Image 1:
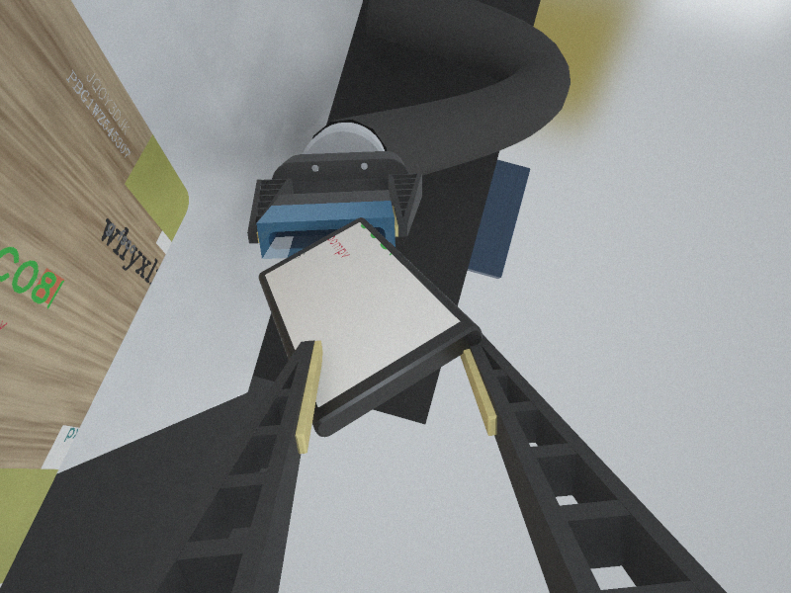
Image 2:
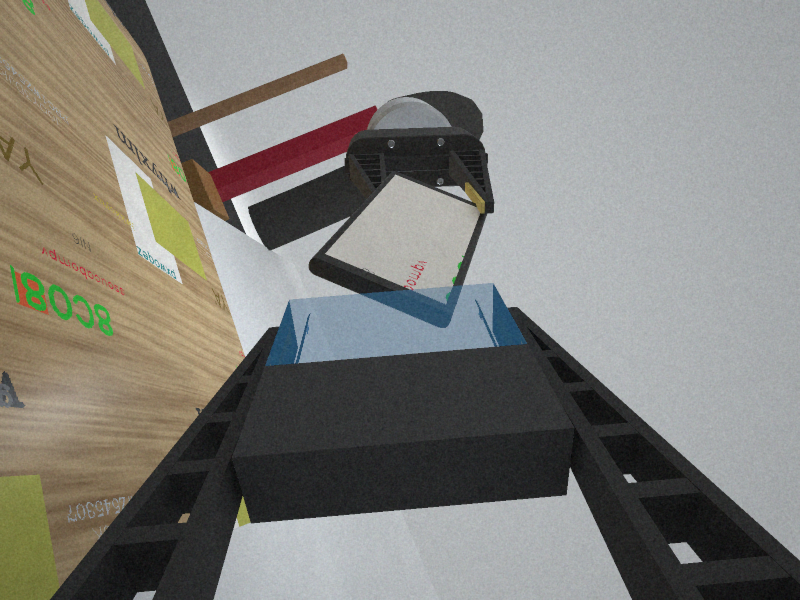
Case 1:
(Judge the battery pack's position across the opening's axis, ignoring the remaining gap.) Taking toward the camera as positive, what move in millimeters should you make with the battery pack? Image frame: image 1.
2 mm
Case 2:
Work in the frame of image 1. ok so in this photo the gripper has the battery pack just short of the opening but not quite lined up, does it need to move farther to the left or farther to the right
farther to the right
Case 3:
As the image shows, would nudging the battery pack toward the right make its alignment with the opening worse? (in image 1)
No
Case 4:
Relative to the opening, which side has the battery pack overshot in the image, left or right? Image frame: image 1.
Left
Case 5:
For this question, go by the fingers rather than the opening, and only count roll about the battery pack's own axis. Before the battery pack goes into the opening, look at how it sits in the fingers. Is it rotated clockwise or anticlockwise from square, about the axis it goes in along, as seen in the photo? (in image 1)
It's rotated anticlockwise from square.
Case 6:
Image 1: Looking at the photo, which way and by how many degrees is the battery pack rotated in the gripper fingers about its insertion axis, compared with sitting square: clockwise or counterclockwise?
counterclockwise, 18°
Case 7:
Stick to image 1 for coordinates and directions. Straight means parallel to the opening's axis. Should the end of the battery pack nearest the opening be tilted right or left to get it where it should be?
right
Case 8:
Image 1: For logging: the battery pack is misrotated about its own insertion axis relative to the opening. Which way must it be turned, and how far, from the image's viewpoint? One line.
clockwise 22 degrees
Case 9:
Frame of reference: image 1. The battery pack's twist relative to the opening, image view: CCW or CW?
CCW
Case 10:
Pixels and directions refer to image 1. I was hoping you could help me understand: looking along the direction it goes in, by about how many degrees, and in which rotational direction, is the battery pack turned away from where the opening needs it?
22° counterclockwise
